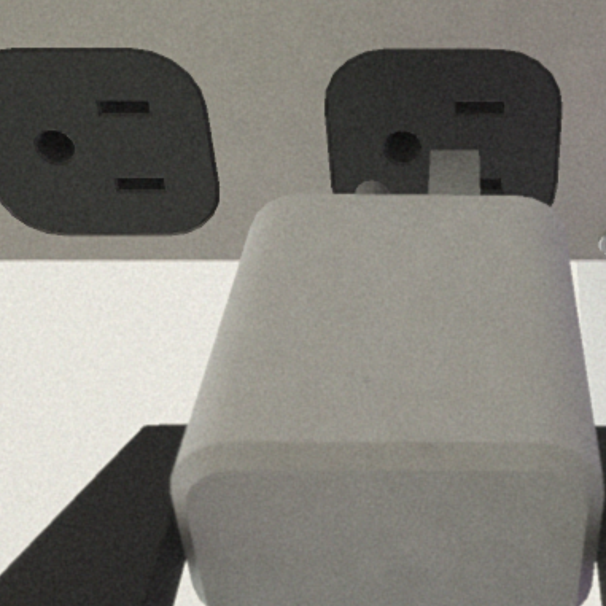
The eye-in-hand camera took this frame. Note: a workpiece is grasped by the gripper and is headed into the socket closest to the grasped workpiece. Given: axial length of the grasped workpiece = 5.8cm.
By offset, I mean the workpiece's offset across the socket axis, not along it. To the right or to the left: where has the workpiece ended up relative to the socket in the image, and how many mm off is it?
To the left, 3.4 mm
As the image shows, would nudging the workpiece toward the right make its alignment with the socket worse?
No
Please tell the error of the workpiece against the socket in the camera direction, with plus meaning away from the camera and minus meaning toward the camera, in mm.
+1.1 mm
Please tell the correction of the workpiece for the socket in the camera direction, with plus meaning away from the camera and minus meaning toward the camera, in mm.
-1.1 mm
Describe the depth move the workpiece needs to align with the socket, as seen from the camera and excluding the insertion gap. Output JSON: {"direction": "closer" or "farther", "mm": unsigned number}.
{"direction": "closer", "mm": 1.1}
